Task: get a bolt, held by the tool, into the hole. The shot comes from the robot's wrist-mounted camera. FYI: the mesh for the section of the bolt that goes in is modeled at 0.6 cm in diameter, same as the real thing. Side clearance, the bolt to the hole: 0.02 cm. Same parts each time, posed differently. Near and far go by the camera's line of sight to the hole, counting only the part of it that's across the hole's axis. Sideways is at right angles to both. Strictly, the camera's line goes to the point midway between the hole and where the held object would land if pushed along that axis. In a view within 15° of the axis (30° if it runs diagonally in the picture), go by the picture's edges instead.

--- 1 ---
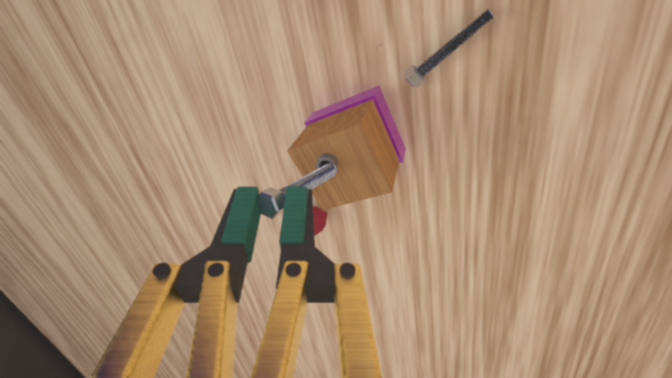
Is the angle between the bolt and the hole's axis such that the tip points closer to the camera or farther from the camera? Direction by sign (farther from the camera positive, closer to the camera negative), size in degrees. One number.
2
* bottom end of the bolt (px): x=331, y=169

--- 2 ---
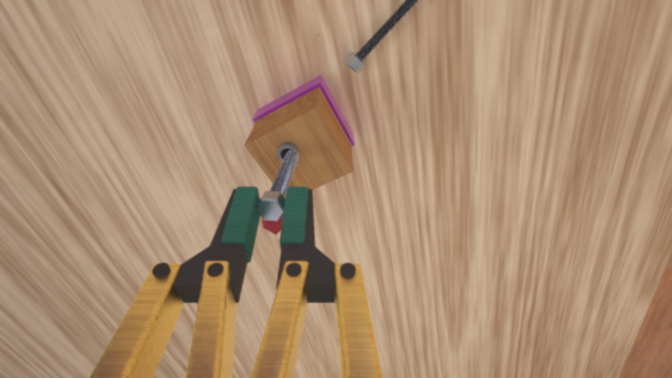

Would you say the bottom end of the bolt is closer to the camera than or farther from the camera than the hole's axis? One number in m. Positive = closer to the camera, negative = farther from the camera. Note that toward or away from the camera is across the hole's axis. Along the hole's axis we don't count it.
0.001
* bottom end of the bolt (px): x=292, y=155

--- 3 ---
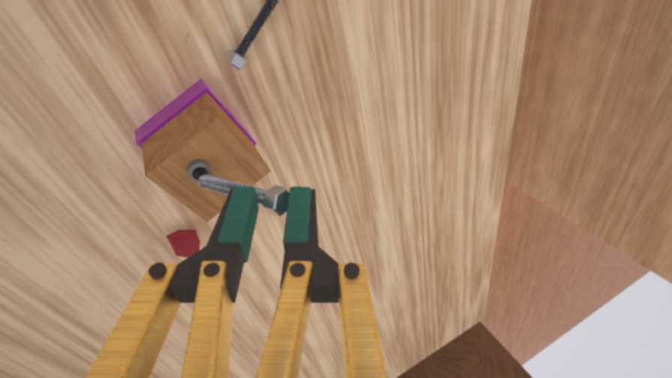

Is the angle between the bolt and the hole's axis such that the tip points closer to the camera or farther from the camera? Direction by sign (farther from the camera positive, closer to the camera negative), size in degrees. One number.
8

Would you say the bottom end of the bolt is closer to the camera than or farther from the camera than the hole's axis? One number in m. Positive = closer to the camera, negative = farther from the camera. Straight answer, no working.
-0.003
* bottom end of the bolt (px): x=203, y=181

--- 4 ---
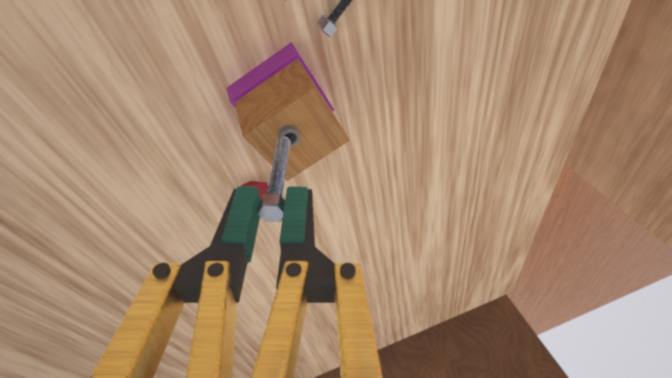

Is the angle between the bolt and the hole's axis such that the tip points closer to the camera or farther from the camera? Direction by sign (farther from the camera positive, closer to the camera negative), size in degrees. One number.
6

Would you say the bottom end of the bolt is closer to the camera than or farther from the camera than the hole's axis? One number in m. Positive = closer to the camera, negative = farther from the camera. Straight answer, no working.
0.002
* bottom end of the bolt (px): x=284, y=141

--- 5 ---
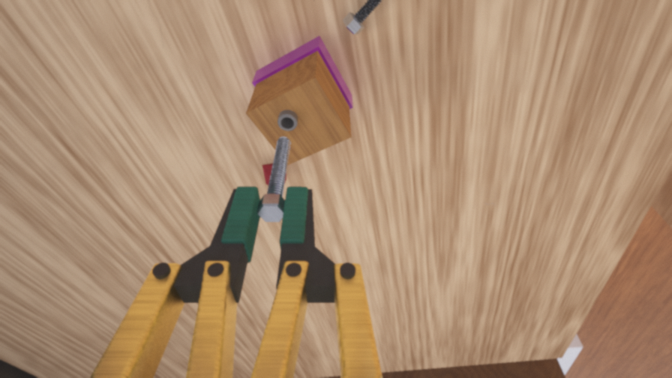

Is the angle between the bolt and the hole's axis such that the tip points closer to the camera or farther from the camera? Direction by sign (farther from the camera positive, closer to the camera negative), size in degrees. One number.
0

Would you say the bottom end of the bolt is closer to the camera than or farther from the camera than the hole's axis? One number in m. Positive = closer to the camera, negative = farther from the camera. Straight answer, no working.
0.000
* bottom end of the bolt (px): x=284, y=141

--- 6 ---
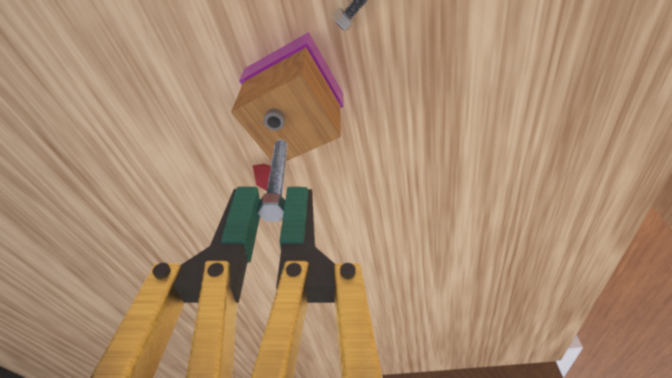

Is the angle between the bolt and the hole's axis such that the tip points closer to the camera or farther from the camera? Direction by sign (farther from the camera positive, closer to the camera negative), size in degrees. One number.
3

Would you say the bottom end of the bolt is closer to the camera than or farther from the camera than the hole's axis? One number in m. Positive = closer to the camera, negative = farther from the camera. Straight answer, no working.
-0.004
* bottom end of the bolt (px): x=281, y=144

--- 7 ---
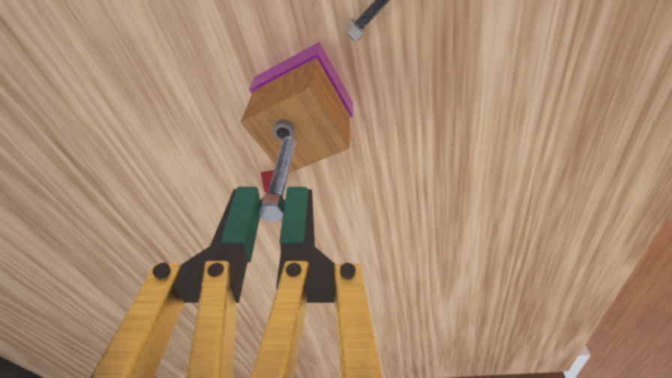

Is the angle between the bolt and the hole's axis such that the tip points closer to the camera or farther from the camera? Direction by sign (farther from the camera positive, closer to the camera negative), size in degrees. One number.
0
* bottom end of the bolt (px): x=289, y=141

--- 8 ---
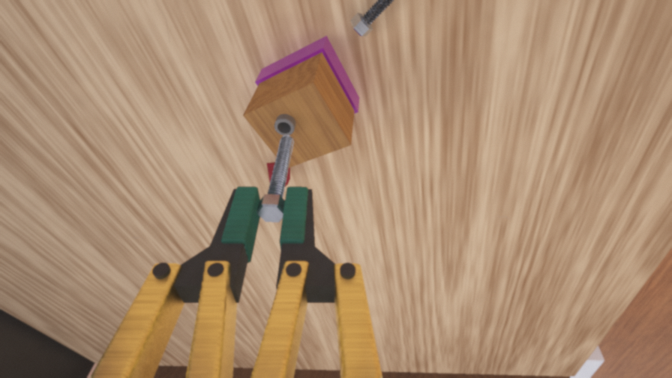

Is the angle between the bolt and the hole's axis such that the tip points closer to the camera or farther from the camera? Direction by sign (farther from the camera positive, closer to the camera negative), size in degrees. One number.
1
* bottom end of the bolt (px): x=287, y=139
